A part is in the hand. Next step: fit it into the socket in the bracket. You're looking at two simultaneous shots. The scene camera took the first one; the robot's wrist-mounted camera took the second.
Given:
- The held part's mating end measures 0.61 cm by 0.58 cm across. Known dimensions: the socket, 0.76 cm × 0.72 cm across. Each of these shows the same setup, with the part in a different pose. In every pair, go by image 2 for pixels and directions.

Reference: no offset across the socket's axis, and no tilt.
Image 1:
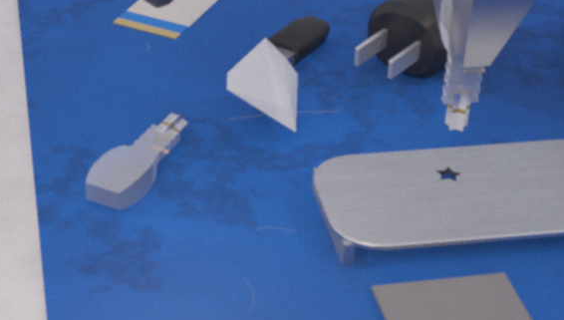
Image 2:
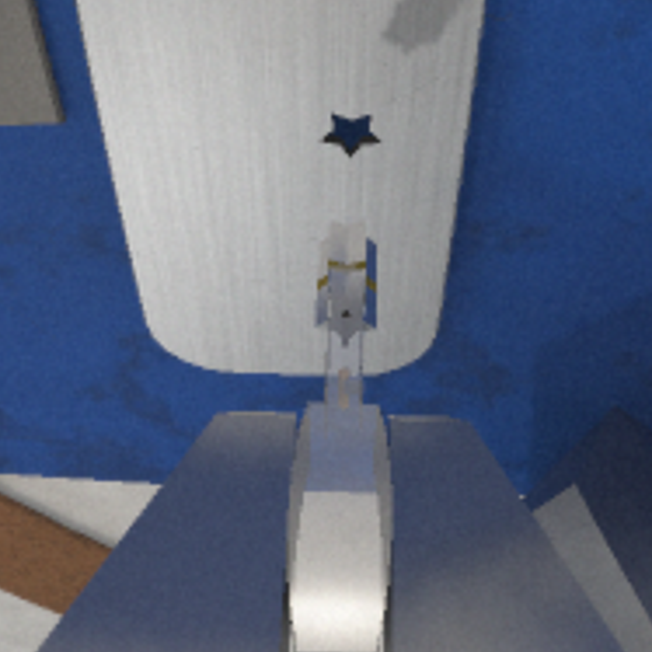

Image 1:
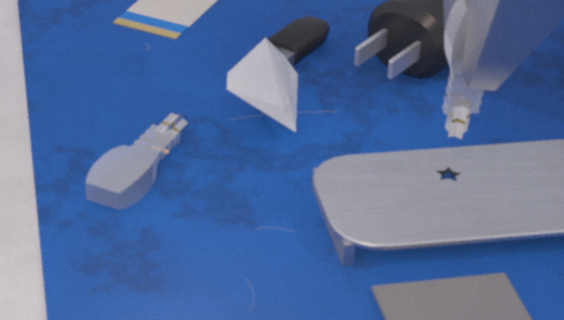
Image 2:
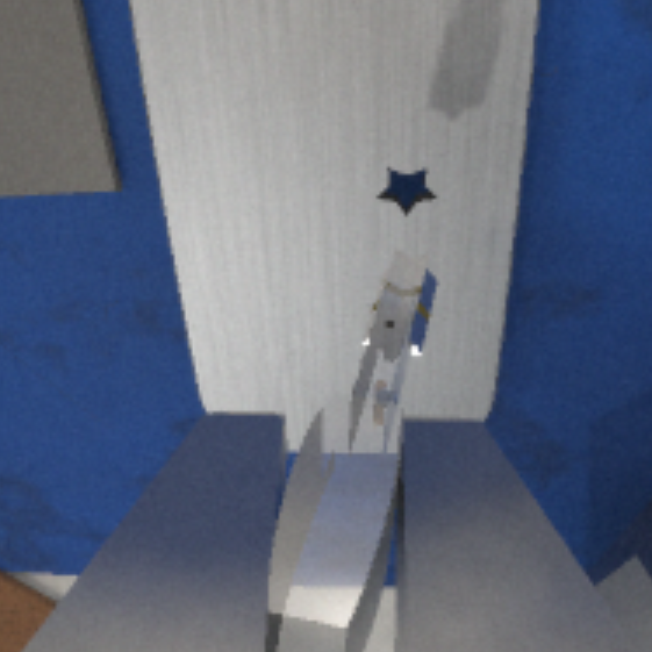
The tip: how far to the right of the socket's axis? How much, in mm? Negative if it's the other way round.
0
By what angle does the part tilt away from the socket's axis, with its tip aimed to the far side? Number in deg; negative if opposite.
+1.6
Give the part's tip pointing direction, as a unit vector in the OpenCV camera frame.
[0.22, -0.66, 0.72]

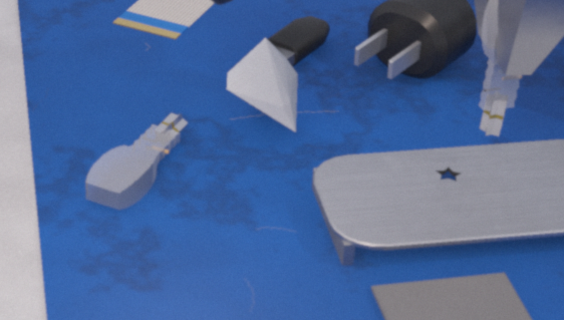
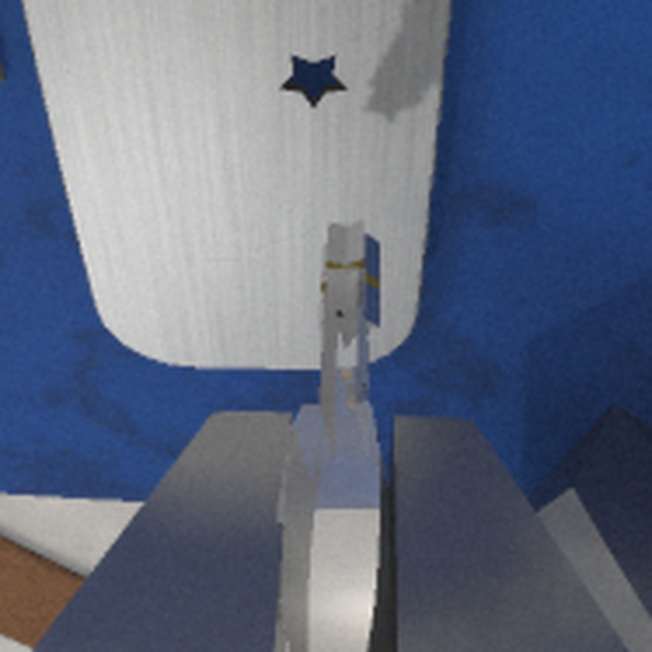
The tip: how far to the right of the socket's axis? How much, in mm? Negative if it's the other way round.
+4
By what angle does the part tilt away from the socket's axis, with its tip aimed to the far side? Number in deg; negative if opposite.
-2.6
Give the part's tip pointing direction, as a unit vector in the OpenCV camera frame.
[0.02, -0.79, 0.61]

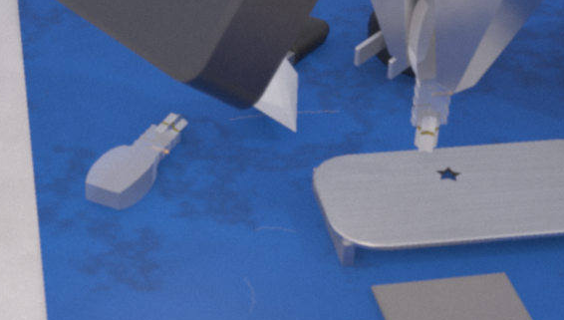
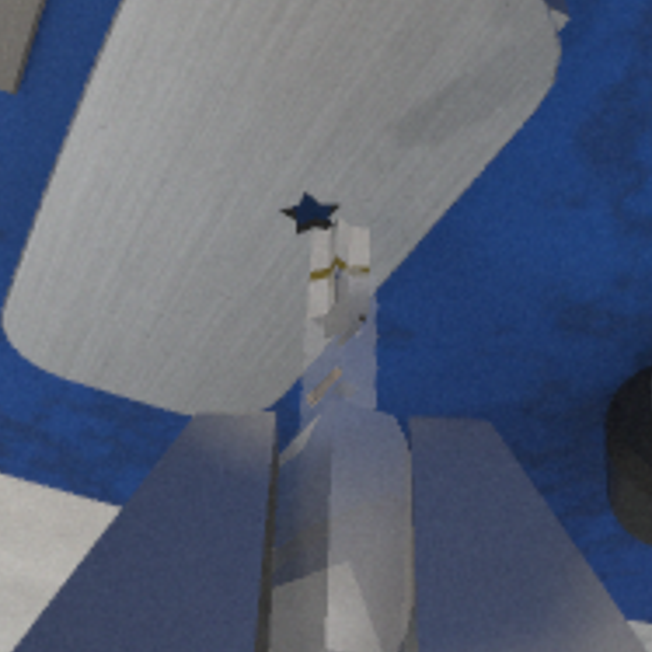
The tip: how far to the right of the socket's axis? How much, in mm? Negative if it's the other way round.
+4
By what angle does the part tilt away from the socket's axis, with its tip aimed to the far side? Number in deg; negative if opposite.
0.0
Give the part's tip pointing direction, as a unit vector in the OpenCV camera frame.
[0.02, -0.79, 0.61]
